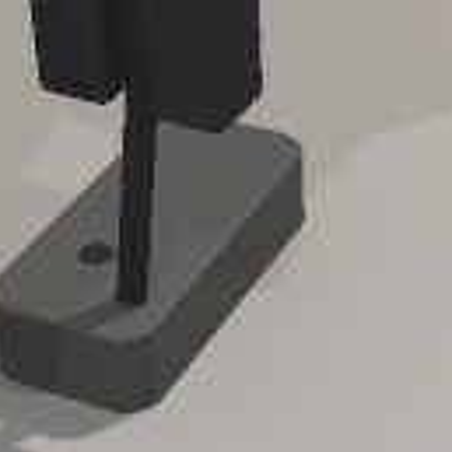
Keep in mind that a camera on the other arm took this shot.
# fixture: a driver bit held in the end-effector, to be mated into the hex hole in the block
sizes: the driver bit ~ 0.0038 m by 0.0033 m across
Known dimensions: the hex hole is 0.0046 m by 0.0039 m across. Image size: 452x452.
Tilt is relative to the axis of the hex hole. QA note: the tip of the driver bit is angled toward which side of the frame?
Left

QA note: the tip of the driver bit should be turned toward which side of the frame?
Right

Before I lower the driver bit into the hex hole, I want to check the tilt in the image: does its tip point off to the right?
No

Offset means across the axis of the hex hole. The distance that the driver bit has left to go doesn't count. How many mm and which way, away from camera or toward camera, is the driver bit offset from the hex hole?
9.2 mm toward the camera.

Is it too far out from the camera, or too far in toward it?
Too far in toward the camera, 9.2 mm.

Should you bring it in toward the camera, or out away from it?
Out away from it

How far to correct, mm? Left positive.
3.4 mm

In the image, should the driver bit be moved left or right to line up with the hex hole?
Left
